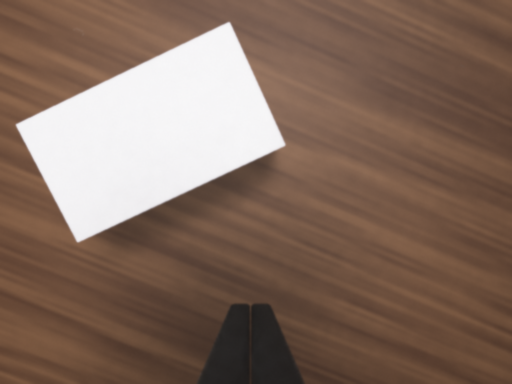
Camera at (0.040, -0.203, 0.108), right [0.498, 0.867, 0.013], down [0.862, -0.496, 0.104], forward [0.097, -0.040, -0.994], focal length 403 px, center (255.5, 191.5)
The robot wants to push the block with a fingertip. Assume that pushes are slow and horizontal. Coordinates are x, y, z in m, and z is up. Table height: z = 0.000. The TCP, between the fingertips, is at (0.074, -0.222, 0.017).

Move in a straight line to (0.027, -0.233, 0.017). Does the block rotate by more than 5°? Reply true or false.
true
